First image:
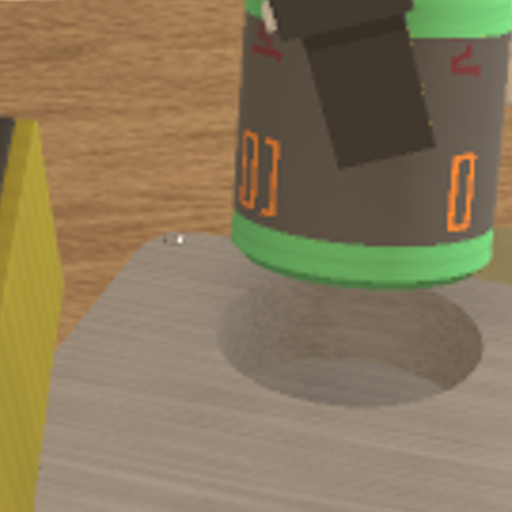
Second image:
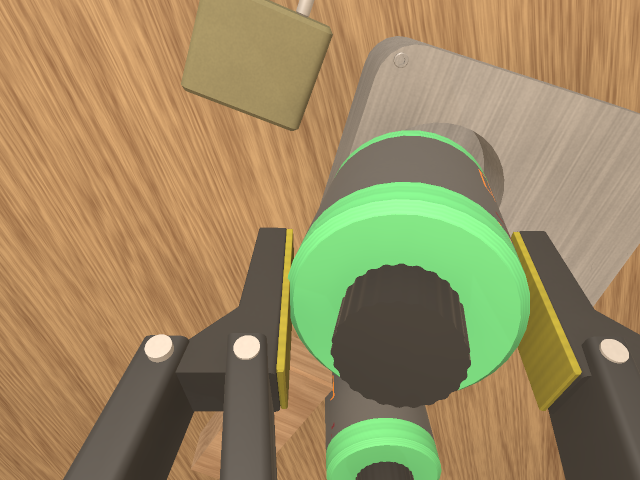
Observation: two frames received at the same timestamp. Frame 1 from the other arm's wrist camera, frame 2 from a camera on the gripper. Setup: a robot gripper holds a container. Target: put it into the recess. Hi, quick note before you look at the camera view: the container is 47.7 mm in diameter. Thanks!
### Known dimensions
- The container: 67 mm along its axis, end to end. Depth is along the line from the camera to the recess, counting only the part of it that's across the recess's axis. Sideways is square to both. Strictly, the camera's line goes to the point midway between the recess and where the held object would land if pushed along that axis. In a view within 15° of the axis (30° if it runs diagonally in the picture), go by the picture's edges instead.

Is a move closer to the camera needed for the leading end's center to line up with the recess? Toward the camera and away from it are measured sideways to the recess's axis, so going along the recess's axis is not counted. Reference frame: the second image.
No
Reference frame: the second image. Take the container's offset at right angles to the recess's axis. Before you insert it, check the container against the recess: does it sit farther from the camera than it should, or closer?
Closer
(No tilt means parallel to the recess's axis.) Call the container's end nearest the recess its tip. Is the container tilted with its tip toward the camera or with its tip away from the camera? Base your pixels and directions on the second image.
It's tilted 7° with its tip away from the camera.
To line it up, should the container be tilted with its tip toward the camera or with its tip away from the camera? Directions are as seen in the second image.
Tilt it 7° with its tip toward the camera.
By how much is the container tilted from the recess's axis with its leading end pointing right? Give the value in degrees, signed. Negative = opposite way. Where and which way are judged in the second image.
+9
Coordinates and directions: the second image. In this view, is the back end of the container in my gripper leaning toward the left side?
Yes
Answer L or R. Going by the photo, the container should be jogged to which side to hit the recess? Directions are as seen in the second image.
R
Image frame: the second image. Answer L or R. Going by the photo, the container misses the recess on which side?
L
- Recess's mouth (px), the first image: x=349, y=334
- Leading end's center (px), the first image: x=360, y=254
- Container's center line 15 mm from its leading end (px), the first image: x=366, y=175
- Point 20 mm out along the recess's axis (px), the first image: x=356, y=236
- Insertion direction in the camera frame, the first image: [-0.06, 0.91, 0.41]
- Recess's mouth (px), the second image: x=429, y=196
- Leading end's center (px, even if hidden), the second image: x=407, y=206
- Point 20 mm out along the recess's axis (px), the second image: x=444, y=224
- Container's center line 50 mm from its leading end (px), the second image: x=401, y=301
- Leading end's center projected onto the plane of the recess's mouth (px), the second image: x=400, y=192
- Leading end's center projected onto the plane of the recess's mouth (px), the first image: x=356, y=309
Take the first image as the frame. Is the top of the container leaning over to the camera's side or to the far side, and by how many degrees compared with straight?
To the far side, 12 degrees.
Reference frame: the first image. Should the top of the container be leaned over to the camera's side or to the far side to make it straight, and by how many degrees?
To the camera's side, 12 degrees.
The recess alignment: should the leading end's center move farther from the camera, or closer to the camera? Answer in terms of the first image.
Closer
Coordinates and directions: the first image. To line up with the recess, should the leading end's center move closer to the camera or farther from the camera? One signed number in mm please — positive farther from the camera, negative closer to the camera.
-10
